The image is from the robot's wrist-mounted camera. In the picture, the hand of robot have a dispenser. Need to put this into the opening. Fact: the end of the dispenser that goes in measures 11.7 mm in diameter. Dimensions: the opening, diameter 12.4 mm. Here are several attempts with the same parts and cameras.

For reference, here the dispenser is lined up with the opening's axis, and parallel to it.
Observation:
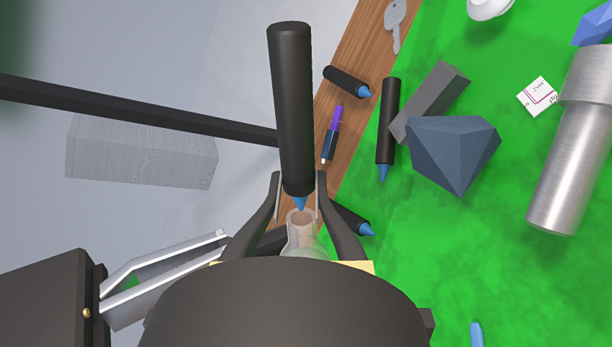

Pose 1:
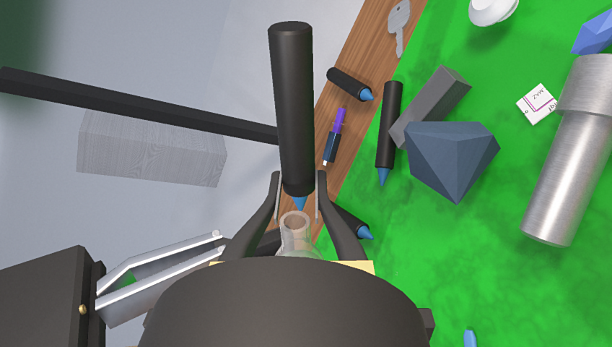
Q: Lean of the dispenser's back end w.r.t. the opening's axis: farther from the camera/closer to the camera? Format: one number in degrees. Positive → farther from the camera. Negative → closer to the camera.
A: 0

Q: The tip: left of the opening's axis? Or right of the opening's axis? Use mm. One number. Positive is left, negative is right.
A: -3.6

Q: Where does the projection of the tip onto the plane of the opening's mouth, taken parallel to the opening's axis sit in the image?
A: [301, 220]

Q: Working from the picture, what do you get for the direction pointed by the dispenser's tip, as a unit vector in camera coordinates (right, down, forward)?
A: [0.03, 0.79, 0.61]

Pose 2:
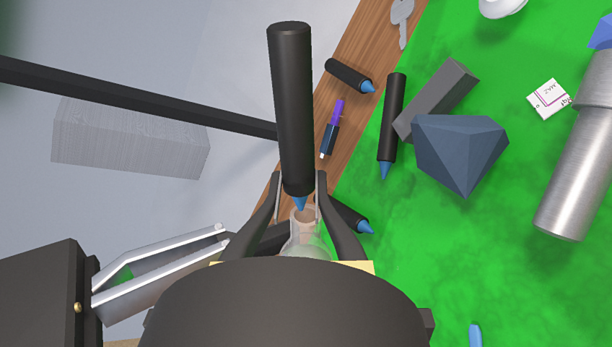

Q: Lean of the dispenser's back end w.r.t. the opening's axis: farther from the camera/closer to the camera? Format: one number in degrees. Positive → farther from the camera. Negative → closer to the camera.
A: +1

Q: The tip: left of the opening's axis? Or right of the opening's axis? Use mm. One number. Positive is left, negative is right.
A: +2.6

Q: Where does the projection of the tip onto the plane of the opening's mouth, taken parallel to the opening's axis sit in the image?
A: [300, 210]

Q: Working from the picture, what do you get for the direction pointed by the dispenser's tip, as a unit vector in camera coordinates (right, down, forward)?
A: [0.04, 0.79, 0.61]

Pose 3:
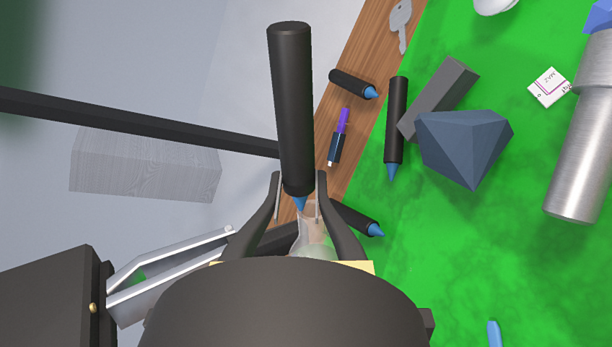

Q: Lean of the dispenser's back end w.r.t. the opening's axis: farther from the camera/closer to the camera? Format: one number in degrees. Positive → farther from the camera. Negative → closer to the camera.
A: -2

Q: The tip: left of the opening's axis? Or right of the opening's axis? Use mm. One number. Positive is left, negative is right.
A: +6.3

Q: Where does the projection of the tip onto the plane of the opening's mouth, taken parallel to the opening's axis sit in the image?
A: [300, 210]

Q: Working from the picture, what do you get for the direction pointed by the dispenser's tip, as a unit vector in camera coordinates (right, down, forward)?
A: [0.04, 0.79, 0.61]

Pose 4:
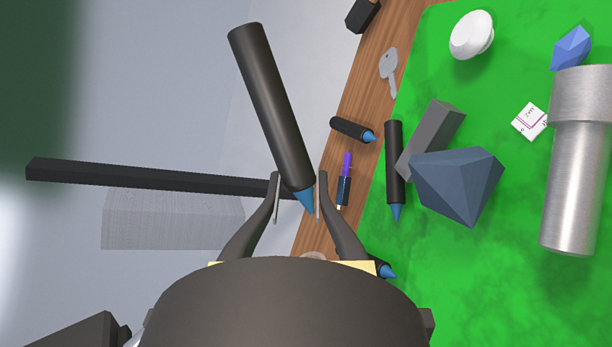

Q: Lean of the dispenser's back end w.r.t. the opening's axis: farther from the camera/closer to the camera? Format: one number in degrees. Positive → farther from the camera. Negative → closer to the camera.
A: +14

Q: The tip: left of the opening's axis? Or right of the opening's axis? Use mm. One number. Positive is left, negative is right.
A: -5.5

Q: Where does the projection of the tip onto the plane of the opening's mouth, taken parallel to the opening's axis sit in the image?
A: [321, 261]

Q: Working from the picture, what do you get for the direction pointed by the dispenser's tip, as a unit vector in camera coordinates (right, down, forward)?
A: [0.33, 0.91, 0.24]

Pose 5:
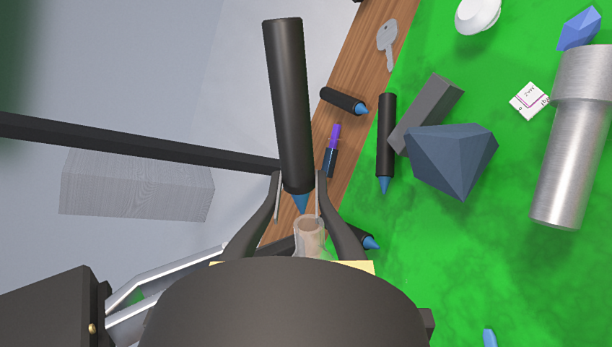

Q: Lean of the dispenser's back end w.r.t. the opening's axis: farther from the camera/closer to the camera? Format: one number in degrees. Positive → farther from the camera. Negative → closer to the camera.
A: +6

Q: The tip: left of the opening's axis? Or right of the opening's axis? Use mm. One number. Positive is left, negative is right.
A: +2.9

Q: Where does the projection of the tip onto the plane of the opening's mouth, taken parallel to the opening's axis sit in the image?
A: [303, 228]

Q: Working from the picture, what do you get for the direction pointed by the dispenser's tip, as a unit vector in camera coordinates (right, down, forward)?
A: [0.08, 0.89, 0.45]

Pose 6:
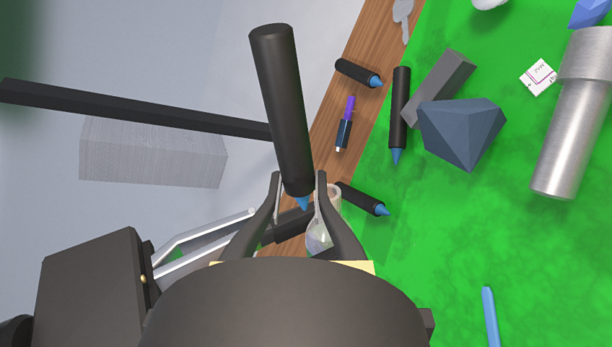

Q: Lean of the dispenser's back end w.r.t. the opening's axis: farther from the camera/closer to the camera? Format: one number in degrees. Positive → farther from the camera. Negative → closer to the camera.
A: -1

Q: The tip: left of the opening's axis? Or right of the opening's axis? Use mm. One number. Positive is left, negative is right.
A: +13.5

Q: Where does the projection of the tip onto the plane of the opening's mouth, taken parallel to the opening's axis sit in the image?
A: [306, 223]

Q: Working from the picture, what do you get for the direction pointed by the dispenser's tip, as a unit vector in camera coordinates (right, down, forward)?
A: [0.13, 0.77, 0.62]
